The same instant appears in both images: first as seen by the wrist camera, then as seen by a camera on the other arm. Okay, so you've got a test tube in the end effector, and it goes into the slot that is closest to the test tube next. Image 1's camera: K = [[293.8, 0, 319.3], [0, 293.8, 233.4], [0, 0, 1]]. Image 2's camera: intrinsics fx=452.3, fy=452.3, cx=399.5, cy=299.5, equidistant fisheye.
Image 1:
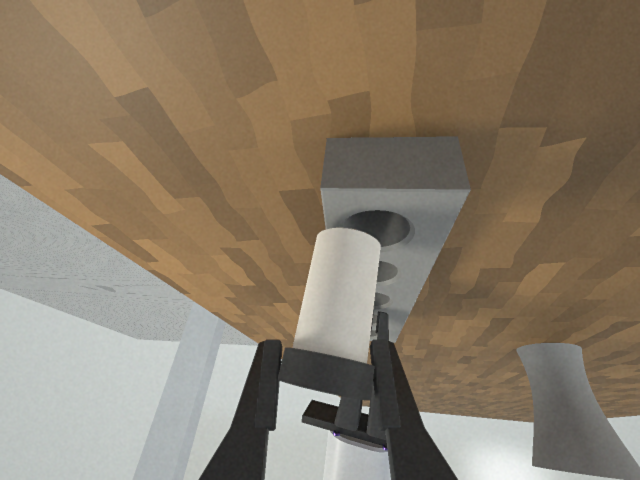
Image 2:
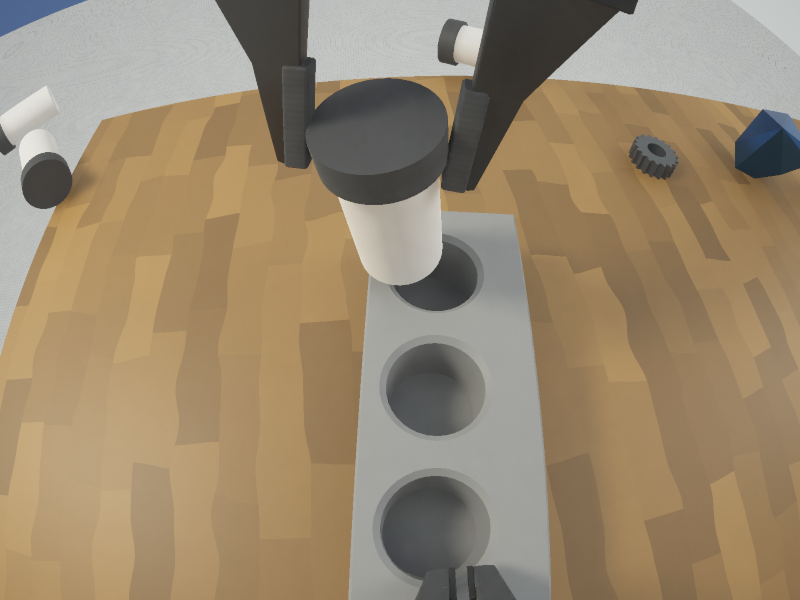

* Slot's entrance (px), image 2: (435, 270)
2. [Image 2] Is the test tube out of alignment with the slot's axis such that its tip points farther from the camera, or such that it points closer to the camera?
Farther
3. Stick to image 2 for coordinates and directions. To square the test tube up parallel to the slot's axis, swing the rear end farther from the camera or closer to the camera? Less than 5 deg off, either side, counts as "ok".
Farther
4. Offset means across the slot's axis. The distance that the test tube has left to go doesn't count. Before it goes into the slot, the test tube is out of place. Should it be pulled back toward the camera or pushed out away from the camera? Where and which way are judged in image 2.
Pulled back
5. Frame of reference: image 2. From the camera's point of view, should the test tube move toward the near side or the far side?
Toward the near side.
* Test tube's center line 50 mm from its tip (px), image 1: (328, 359)
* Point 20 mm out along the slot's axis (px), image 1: (375, 272)
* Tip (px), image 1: (348, 241)
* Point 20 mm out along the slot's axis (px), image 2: (439, 233)
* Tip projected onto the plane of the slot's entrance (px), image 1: (349, 228)
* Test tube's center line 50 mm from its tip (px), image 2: (381, 149)
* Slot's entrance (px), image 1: (375, 233)
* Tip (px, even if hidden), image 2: (401, 249)
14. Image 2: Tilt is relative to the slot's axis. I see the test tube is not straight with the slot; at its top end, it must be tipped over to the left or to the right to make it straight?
It must be tipped to the right.
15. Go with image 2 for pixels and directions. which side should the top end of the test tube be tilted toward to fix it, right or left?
right
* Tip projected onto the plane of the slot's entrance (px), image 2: (400, 261)
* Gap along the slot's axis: 0.007 m
